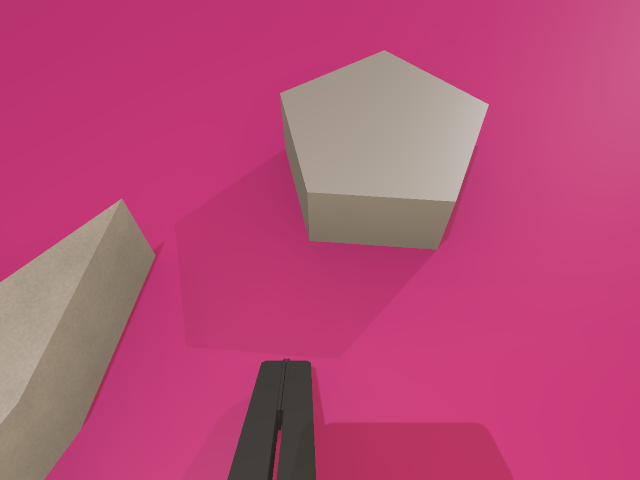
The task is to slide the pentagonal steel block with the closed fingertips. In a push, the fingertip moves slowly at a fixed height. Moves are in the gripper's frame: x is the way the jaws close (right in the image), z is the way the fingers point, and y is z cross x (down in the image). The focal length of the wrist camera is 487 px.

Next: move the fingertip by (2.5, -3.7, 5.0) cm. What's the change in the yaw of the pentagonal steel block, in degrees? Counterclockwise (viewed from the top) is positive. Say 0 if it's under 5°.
0

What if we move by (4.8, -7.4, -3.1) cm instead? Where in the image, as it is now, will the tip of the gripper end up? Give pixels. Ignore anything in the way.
(573, 93)
